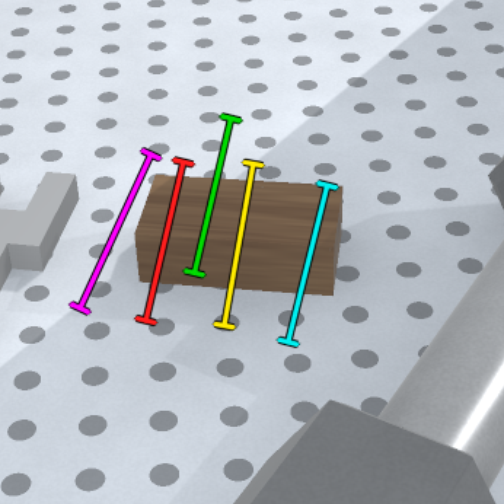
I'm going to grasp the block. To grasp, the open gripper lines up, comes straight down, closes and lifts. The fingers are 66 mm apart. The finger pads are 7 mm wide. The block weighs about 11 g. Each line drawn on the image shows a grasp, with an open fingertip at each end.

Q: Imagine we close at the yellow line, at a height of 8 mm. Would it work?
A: Yes.
